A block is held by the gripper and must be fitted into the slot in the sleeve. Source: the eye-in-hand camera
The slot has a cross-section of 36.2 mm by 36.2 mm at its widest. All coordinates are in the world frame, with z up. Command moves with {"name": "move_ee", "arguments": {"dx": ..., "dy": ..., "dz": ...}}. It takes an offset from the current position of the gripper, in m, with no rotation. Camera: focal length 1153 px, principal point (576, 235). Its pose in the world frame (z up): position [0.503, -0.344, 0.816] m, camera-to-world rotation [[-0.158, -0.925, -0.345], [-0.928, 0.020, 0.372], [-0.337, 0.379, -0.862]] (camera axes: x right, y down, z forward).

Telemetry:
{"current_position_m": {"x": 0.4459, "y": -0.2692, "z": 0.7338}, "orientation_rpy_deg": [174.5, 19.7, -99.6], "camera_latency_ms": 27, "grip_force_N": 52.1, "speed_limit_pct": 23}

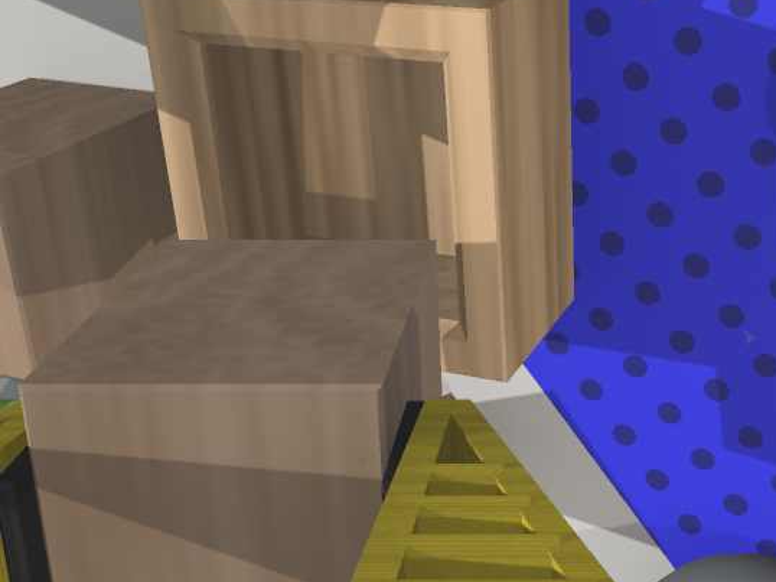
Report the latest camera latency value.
27 ms

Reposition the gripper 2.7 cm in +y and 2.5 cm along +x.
{"name": "move_ee", "arguments": {"dx": 0.0250, "dy": 0.0270, "dz": 0.0000}}
